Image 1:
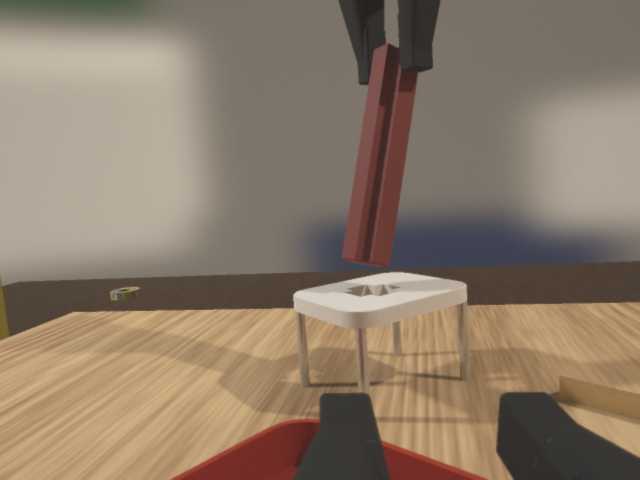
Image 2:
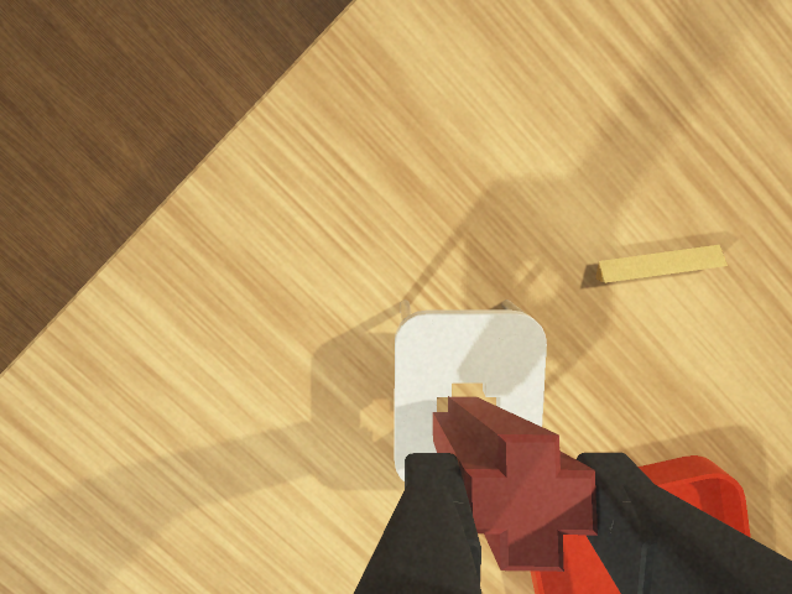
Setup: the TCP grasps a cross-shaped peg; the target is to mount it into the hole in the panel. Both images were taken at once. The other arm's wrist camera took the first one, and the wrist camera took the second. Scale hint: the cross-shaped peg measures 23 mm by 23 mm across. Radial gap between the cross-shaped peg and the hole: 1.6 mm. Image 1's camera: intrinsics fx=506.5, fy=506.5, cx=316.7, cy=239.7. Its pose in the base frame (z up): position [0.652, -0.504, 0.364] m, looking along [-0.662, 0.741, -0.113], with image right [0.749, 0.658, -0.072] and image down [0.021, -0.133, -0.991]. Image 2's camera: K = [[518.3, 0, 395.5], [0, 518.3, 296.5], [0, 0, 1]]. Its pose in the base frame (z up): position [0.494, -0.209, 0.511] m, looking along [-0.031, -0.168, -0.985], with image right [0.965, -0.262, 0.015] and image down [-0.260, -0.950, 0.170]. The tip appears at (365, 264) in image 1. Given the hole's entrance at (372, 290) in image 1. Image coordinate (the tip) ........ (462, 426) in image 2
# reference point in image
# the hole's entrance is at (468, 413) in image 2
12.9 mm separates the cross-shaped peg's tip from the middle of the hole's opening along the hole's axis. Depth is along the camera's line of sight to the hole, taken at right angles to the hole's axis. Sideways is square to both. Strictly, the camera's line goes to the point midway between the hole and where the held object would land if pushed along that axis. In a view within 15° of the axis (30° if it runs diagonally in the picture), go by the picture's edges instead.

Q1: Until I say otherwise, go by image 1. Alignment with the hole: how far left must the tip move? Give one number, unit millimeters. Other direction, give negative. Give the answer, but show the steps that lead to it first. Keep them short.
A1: Tip at (365, 264), hole at (372, 290)
Gap along the axis ≈ 12.9 mm
Pushed straight in, it lands at (367, 288)
Its miss has a component of 5.3 px left
Scale that way ≈ 1.97 px/mm
Offset = 5.3 / 1.97 = 2.7 mm
=> -2.7

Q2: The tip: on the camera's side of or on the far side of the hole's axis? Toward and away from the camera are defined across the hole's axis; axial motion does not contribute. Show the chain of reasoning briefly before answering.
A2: Image 1: tip at (365, 264), hole at (372, 290)
Image 2: tip at (462, 426), hole at (468, 413)
Let g be the gap along the axis, d the offset away from image 1's camera, and s the offset to the right in image 1
s ≈ -2.7 mm
In image 1 it looks 13.3 mm out along the axis: 0.98 g + 0.22 d = 13.3
In image 2 it looks 3.7 mm out along the axis: 0.41 g - 0.79 d - 0.46 s = 3.7
Solving: g = 12.8 mm, d = 3.5 mm
=> Far side

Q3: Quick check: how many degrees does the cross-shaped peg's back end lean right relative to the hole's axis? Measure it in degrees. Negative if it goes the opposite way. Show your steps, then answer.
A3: Tip at (365, 264)
50 mm back along its center line: (380, 168)
If it were straight, that would be at (359, 165)
The difference has a component of 20.7 px right
At about 1.98 px/mm, that's 20.7 / 1.98 = 10.5 mm
Its back end leans asin(10.5 / 50) = 12° that way, so its tip points left
=> 12

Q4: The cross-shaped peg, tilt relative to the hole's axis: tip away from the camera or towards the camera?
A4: Towards
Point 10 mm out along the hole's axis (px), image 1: (371, 270)
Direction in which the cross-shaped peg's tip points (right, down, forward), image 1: [-0.16, 0.98, -0.08]
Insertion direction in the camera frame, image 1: [0.07, 0.99, 0.11]
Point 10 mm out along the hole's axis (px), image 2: (472, 423)
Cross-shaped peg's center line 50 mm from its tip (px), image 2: (480, 446)
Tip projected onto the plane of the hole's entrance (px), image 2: (457, 413)

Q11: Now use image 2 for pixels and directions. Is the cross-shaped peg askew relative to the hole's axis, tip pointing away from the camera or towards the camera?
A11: Away

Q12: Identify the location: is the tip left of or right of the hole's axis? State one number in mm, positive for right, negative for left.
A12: -4.1

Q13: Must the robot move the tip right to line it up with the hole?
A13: Yes
